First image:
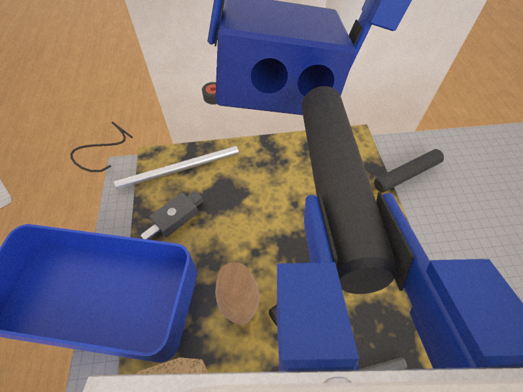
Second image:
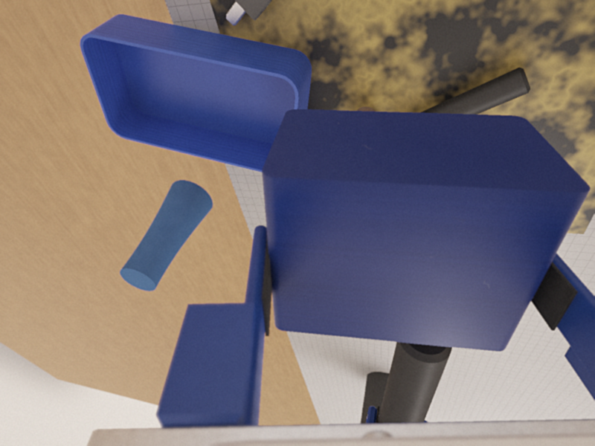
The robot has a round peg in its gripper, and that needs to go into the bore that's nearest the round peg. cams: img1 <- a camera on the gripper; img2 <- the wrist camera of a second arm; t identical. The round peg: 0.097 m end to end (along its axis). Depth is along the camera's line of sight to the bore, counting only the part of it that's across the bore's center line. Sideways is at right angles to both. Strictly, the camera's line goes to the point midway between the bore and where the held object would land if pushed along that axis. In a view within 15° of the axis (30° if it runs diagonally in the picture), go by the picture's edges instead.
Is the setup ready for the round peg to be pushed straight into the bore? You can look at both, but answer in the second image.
Yes. It's lined up and straight, so push it straight in.
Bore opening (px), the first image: (315, 82)
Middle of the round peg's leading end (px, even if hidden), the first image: (320, 102)
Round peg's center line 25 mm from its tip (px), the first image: (328, 132)
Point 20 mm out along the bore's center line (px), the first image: (320, 102)
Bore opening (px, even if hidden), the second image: (437, 300)
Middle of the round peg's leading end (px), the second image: (425, 336)
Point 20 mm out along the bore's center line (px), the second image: (425, 336)
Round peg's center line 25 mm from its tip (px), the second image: (414, 374)
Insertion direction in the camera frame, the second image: [-0.02, -0.80, -0.60]
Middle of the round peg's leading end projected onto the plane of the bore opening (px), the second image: (437, 300)
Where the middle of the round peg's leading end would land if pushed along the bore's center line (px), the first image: (315, 82)
